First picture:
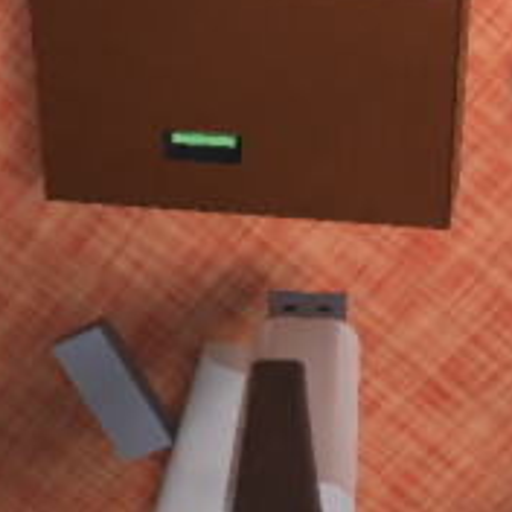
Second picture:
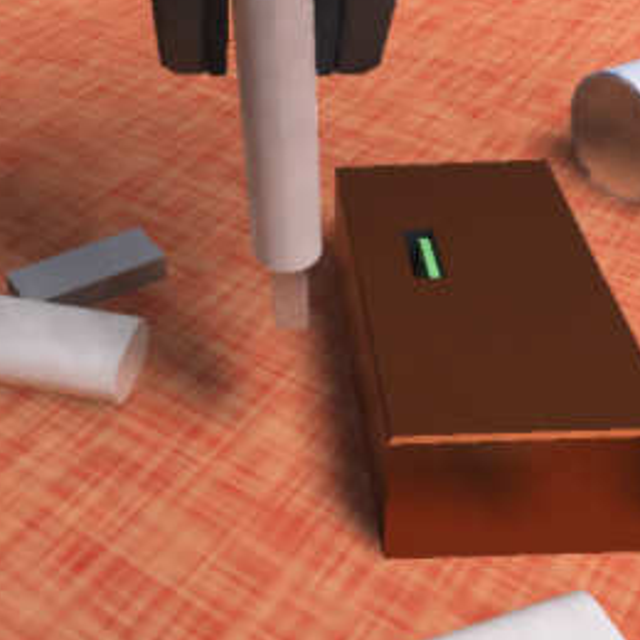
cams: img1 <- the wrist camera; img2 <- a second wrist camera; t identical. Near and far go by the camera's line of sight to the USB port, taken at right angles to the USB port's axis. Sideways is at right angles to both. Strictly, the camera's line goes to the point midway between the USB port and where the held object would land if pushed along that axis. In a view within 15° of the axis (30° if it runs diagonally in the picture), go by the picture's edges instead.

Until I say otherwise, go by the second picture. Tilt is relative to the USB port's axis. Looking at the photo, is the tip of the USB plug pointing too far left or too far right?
It's pointing too far right.
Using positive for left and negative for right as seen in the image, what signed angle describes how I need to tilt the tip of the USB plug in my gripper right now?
2°
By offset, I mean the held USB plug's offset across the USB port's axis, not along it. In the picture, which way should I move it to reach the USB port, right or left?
right
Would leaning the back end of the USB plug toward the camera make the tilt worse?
Yes
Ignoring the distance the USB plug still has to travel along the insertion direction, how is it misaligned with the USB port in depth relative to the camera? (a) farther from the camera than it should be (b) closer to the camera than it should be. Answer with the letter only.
b
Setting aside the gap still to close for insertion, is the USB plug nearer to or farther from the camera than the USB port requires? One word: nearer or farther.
nearer
